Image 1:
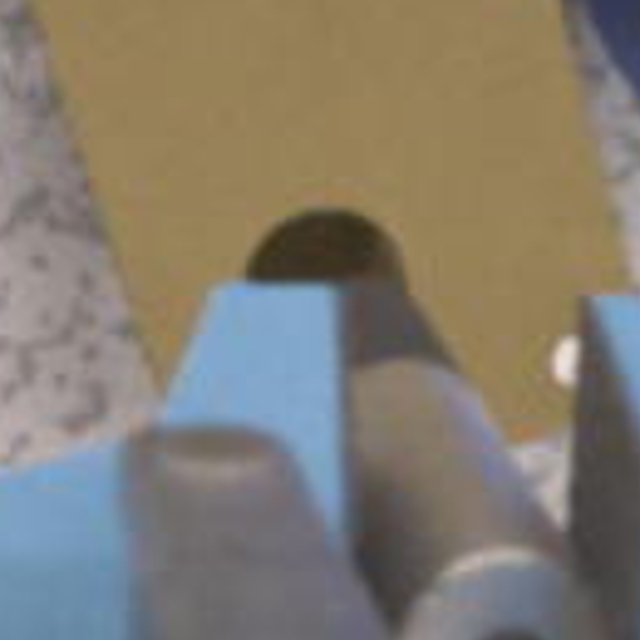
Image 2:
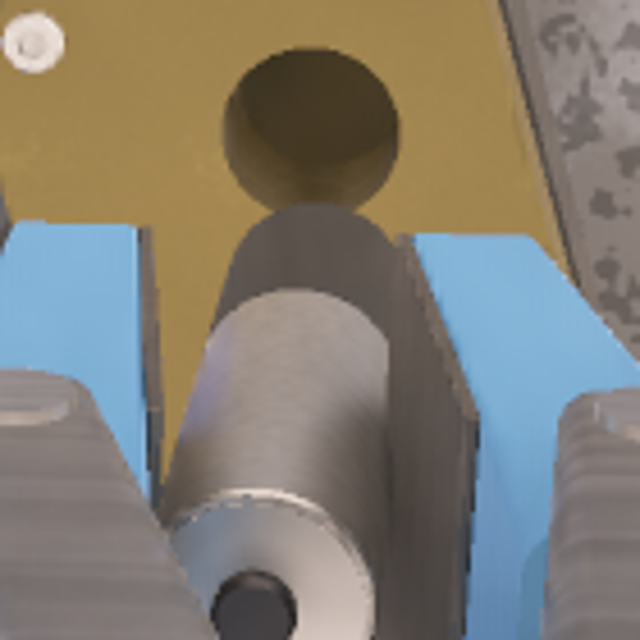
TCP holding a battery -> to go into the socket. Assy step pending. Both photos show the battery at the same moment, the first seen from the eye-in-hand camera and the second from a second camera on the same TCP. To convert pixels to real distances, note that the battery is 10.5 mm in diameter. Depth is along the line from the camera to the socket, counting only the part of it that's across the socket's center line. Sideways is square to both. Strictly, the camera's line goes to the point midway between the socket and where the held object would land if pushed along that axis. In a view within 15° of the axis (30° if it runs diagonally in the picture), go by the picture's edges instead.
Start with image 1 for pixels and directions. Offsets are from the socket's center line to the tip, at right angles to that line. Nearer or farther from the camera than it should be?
nearer
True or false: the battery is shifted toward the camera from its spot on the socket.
True
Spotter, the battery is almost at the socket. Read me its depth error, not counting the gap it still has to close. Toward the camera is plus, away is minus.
+3.4 mm
